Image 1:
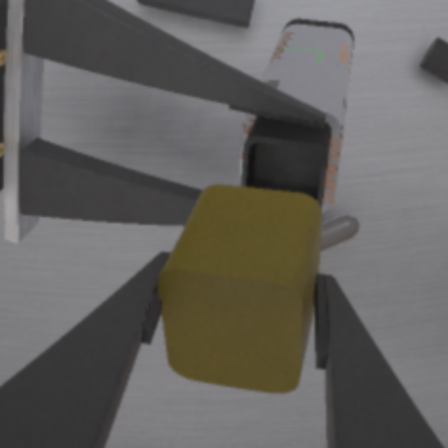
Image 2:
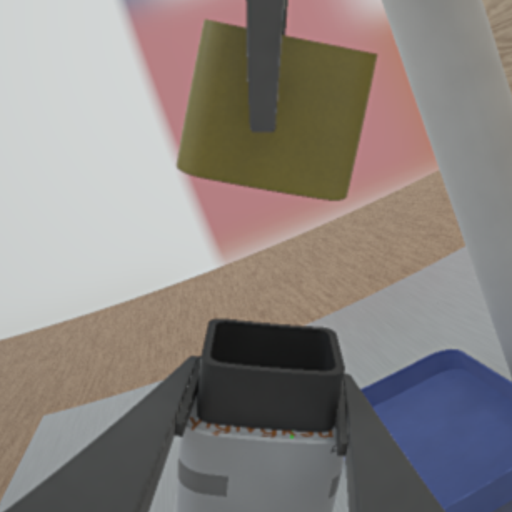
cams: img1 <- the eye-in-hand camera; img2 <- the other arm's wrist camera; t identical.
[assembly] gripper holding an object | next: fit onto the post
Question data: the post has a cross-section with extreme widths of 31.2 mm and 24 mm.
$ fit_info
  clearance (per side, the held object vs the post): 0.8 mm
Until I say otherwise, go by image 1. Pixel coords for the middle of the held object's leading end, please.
(260,246)
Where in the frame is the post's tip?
(282,186)
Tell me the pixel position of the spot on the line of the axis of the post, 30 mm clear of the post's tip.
(266,244)
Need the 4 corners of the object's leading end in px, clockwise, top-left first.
(199,180), (323,194), (317,304), (205,290)
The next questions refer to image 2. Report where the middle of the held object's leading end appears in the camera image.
(260,172)
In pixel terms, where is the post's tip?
(272,345)
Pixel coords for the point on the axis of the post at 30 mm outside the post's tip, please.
(287,226)
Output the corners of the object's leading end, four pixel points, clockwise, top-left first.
(184,144), (329,170), (351,204), (172,173)
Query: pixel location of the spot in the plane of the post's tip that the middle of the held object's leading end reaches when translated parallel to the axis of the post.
(242,342)
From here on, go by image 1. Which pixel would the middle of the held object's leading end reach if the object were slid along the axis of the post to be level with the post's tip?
(284,166)
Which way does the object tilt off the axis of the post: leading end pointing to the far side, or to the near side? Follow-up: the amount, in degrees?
near side, 5°
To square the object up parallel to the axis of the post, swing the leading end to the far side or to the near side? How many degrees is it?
far side, 5°
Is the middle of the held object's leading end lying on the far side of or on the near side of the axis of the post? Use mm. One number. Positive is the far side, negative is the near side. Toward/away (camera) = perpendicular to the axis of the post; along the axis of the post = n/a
-7.0
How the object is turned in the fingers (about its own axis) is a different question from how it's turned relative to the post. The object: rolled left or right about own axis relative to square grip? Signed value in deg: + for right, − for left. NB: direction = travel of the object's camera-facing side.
-7
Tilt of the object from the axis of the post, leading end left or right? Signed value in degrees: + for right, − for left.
1
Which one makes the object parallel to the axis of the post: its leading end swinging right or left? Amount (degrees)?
left, 1°
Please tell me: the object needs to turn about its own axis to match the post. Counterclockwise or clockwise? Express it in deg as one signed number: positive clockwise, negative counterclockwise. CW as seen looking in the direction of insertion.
4
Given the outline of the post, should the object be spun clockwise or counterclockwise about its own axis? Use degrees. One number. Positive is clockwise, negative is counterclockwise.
4
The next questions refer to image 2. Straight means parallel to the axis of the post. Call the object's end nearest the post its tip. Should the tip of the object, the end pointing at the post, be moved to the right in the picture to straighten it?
Yes
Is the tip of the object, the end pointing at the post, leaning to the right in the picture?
No
